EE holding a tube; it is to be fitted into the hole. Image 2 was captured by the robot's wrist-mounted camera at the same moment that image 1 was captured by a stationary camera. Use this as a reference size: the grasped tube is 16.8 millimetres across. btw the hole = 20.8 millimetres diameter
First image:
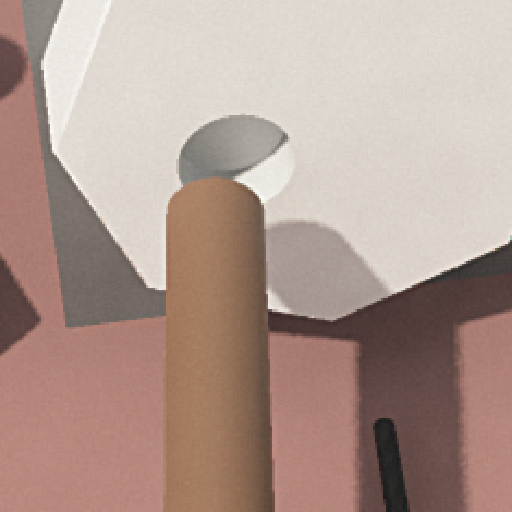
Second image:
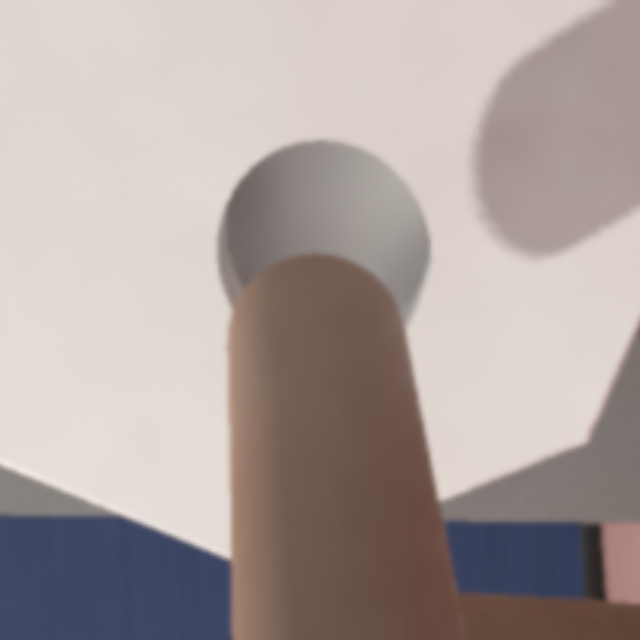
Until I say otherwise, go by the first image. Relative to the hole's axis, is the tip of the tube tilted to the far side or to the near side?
Near side

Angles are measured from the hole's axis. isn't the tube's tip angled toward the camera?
yes

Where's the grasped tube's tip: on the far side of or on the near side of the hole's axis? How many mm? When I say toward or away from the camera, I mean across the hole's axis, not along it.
Near side, 1 mm

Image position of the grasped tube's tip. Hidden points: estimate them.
[215, 213]

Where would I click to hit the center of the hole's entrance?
[236, 163]

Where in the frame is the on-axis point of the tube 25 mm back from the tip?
[216, 319]

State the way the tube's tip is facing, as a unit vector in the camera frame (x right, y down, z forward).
[-0.05, -0.73, 0.68]

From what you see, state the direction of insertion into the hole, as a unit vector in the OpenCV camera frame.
[-0.17, -0.66, 0.73]

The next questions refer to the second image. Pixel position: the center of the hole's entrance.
[324, 256]

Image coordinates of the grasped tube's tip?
[317, 346]

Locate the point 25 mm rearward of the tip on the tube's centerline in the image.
[328, 450]

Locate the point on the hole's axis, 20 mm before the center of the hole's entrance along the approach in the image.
[314, 300]

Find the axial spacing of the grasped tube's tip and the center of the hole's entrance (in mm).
13 mm

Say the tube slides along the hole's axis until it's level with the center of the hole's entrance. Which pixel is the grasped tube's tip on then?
[323, 314]

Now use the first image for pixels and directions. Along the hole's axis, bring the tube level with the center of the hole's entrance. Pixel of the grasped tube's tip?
[206, 165]

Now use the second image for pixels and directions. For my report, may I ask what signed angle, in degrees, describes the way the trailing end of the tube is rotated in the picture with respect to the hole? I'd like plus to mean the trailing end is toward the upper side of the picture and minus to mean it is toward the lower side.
-7°

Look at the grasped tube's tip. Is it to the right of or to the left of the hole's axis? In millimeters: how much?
0 mm

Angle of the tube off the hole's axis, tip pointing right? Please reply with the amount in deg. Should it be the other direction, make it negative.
-4

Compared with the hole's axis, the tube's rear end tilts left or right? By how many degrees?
Right, 4°
